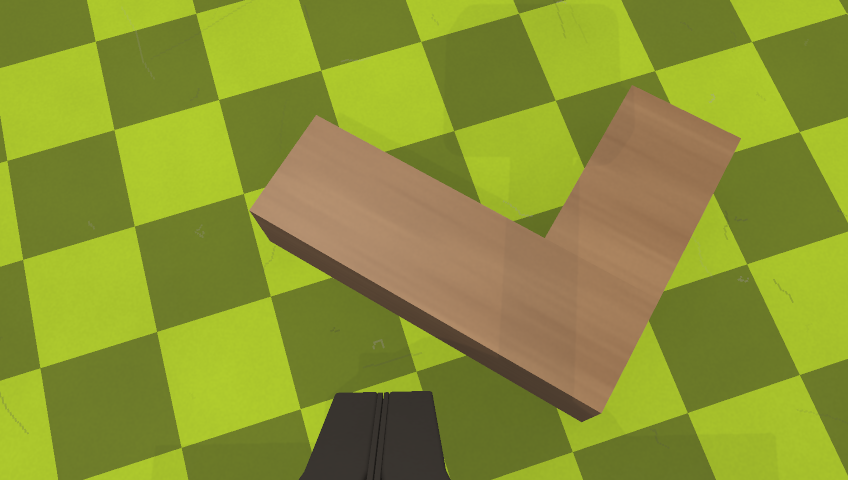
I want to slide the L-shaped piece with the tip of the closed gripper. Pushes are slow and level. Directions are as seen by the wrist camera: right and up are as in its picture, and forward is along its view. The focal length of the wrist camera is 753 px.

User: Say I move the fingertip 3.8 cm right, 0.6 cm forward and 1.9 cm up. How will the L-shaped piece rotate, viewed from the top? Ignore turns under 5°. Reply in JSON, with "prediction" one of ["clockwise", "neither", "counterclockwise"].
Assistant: {"prediction": "counterclockwise"}
